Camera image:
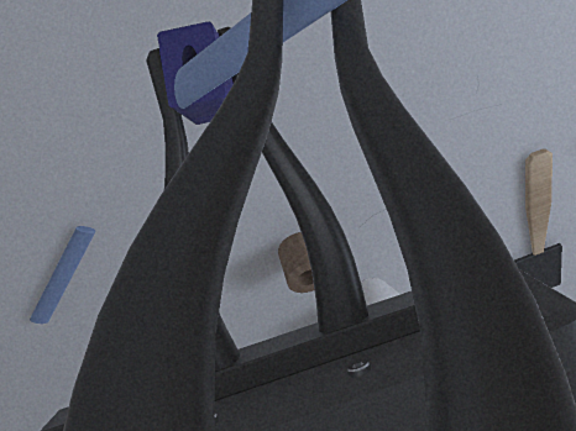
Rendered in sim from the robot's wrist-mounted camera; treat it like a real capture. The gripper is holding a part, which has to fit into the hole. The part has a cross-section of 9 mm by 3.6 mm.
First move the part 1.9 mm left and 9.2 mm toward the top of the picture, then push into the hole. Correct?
No. Swing the part's rear end 32° left and 8° toward the bottom of the picture, pivoting on its leading end. Turn it 10° counterclockwise, as seen from its rear end. Then make that move, and guide it straight in.
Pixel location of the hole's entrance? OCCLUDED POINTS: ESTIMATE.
(190, 63)
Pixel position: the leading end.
(181, 88)
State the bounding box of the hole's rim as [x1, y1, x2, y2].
[181, 45, 200, 82]
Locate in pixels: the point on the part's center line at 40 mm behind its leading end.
(272, 22)
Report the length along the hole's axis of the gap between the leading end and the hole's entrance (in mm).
19.2 mm
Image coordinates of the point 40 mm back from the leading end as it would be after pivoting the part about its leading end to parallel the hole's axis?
(133, 45)
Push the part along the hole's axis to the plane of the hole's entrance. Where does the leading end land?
(197, 102)
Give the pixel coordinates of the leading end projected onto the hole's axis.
(175, 45)
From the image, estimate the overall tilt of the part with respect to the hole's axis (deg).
33°
